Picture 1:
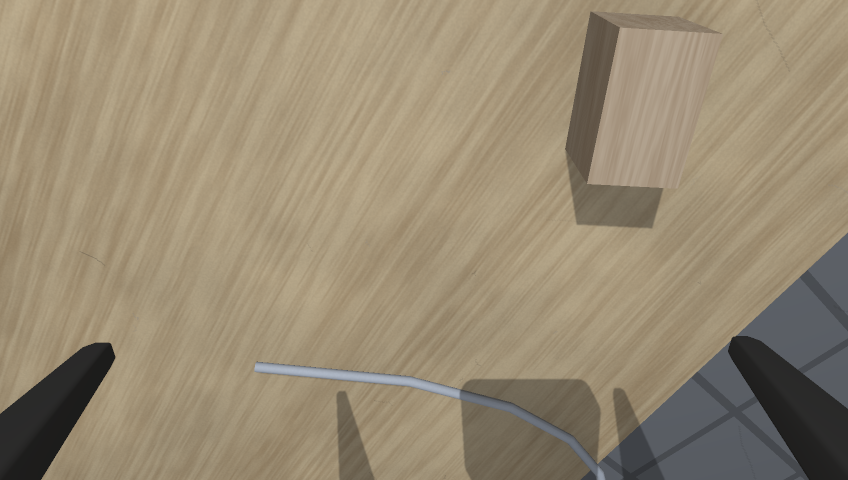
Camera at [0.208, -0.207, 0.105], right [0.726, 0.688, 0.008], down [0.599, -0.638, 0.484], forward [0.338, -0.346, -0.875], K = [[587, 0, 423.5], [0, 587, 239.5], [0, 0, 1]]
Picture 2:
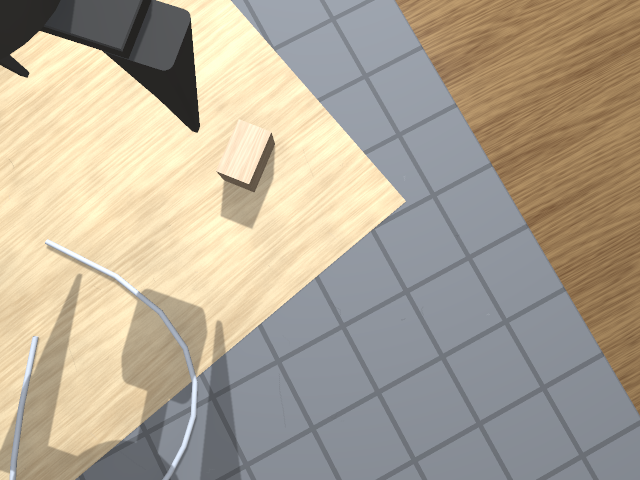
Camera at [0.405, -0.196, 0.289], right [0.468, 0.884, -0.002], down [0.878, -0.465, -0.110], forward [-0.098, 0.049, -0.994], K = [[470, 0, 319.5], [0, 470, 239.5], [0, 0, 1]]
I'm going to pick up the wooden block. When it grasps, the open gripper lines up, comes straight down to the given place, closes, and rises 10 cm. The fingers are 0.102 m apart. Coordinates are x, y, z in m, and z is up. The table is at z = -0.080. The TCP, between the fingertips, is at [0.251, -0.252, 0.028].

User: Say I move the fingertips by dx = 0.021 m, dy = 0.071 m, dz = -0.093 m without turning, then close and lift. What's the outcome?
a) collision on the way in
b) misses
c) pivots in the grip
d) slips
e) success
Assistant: e
